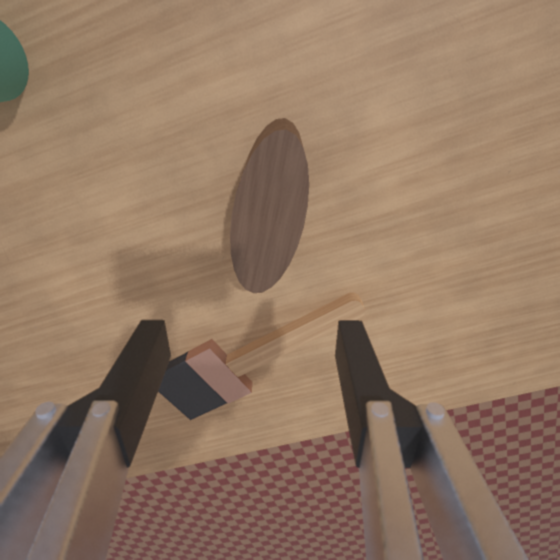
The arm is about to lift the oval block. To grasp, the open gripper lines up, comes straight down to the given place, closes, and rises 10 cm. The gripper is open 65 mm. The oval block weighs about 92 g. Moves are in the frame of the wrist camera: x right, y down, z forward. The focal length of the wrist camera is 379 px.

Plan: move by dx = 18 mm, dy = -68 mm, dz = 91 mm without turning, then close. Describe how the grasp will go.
A finger hits the oval block on the way in.
